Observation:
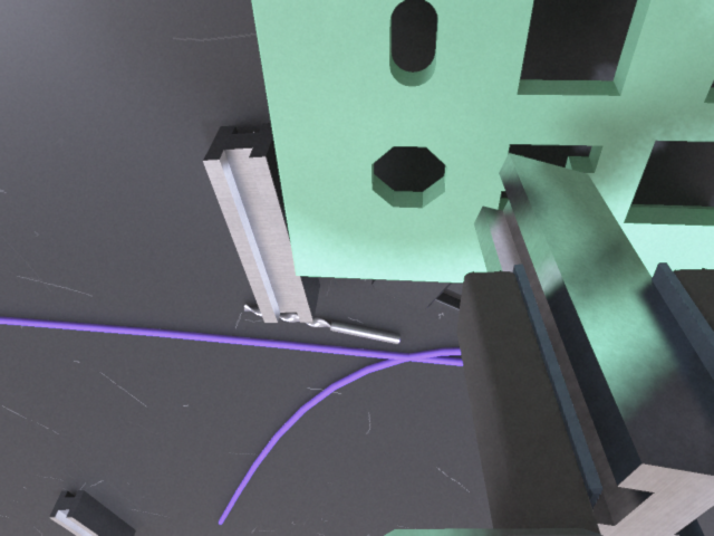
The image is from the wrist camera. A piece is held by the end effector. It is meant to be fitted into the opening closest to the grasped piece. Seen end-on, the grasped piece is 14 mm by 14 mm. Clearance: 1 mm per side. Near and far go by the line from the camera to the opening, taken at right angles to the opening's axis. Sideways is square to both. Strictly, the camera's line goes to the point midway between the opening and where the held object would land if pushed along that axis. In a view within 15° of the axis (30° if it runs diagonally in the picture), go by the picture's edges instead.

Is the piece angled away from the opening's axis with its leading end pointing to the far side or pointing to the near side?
Far side
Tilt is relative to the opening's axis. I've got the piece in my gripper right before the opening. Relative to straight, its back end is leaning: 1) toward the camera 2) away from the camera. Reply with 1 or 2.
1
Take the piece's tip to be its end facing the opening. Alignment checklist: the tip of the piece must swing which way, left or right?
right
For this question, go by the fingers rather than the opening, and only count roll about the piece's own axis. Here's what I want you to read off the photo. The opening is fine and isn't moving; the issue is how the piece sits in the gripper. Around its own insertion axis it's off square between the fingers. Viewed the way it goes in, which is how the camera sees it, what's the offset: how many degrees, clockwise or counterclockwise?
16.6 degrees clockwise
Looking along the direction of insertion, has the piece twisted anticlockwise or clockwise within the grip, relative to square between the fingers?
clockwise
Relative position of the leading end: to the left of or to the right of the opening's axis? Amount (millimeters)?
3.5 mm left
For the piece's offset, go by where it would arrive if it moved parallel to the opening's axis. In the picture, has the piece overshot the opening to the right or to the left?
It has overshot to the left.
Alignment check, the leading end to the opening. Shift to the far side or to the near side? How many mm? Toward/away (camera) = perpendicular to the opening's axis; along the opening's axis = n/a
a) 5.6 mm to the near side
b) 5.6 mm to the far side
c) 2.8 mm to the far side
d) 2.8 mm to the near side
b
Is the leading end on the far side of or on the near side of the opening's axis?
Near side
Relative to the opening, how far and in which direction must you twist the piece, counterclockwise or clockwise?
Twist it 17.3° counterclockwise.
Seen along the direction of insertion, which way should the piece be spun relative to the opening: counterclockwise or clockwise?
It should be spun counterclockwise.
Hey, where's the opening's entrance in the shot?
[546, 182]
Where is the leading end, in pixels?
[529, 199]
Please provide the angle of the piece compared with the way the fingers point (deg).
0.0
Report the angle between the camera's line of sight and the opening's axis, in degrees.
37.7
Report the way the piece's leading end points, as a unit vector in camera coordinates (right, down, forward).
[0.00, -0.64, 0.77]
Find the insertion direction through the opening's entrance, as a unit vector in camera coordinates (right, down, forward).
[0.09, -0.70, 0.70]
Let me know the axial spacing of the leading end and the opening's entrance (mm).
10.7
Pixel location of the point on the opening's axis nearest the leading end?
[555, 219]
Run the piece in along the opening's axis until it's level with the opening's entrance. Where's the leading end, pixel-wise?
[521, 163]
